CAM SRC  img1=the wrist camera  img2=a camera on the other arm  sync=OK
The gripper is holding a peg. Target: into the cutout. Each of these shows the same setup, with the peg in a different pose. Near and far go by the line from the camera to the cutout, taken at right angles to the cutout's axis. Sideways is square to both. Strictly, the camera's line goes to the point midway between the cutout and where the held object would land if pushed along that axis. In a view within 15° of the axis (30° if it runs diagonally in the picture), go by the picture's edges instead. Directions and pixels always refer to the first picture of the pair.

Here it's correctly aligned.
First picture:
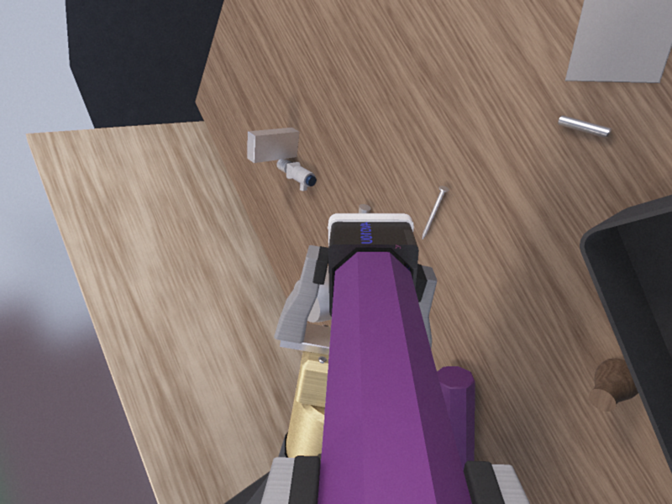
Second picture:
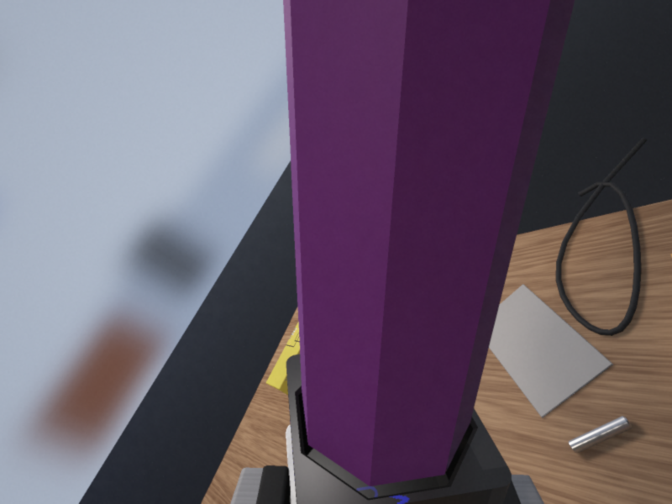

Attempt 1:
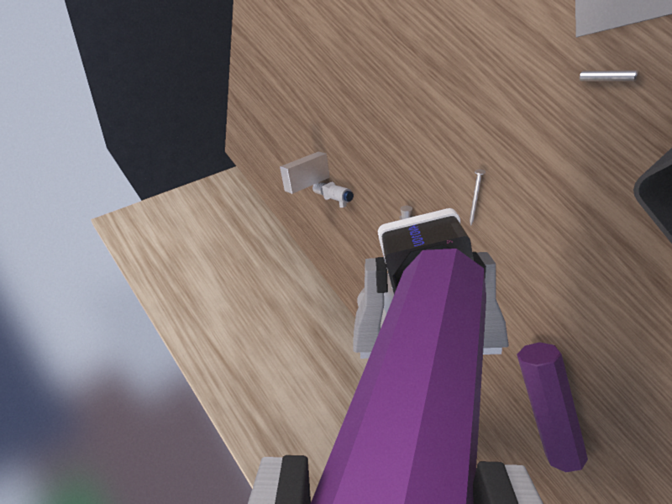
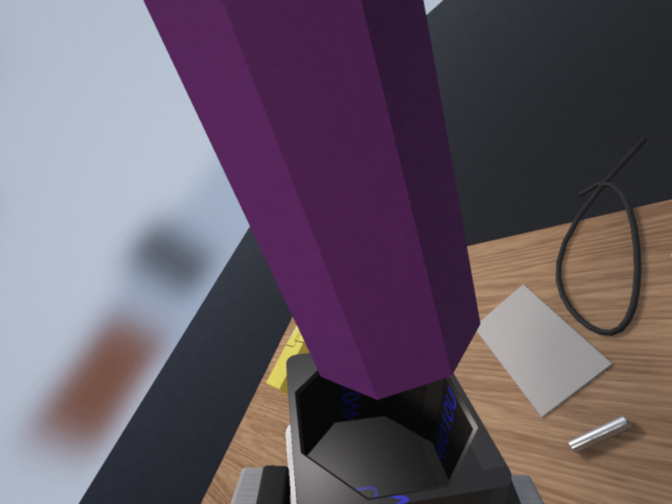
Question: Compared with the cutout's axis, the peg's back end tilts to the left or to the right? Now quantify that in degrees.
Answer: 18 degrees left

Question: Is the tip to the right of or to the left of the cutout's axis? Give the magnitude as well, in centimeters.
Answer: 0.48 cm right

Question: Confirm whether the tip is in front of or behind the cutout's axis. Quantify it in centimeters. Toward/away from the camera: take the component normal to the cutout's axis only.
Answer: 0.75 cm in front
